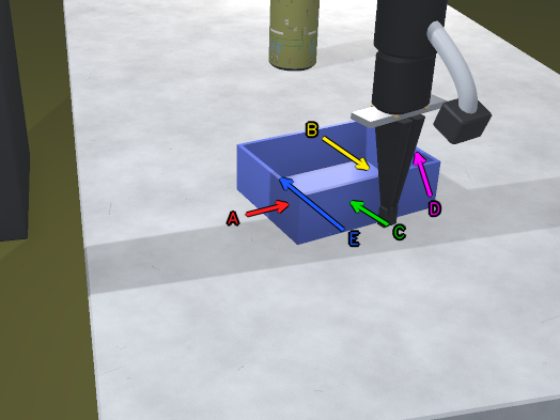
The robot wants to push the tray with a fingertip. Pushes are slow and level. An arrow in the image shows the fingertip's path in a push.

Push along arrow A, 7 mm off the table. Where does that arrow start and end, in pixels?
From (247, 214) to (286, 204)

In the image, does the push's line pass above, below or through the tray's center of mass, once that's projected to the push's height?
Through it

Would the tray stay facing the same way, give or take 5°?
Yes
